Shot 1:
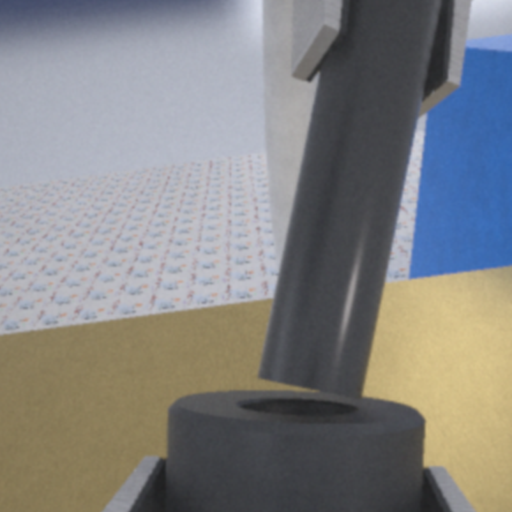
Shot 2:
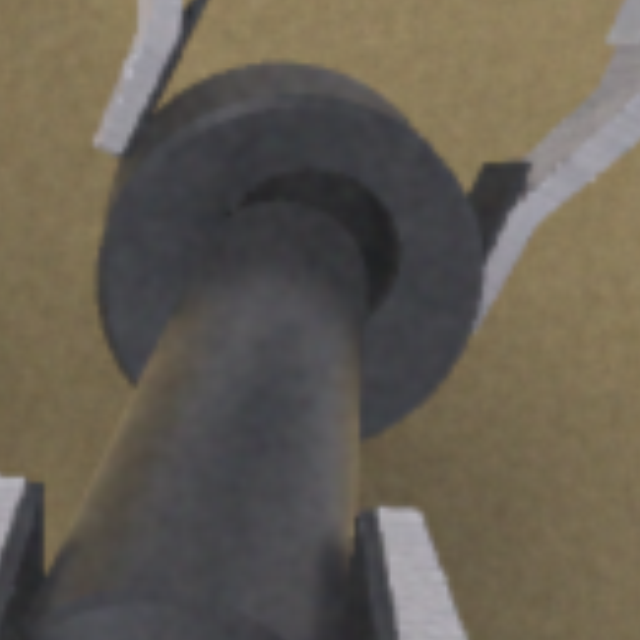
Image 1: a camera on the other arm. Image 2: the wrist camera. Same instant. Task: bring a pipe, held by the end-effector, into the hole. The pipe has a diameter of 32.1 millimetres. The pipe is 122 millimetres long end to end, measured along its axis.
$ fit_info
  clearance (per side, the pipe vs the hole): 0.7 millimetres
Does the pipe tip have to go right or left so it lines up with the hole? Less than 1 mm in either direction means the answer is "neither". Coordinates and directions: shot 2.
Right
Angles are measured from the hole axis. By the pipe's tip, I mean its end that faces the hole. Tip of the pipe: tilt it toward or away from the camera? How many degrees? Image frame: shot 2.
Toward, 3°
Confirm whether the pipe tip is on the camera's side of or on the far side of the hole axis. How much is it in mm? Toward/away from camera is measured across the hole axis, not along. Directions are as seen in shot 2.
Far side, 1.4 mm
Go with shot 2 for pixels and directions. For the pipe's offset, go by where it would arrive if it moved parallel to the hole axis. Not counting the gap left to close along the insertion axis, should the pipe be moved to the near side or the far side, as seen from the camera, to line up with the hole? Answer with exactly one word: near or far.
near
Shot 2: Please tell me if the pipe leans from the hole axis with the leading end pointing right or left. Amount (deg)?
Right, 10°
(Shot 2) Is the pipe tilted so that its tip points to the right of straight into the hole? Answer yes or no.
yes
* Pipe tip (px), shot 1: (308, 388)
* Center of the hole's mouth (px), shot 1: (296, 405)
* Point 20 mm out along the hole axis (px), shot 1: (299, 336)
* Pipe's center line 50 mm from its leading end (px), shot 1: (341, 227)
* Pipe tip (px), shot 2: (281, 282)
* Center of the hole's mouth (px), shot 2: (308, 258)
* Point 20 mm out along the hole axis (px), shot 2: (321, 295)
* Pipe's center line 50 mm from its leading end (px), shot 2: (251, 396)
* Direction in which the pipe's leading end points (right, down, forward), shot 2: [0.16, -0.31, 0.94]
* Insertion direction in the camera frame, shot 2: [-0.02, -0.32, 0.95]
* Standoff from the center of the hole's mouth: 4.6 mm
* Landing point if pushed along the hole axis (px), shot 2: (278, 273)
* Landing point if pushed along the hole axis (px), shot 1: (308, 403)
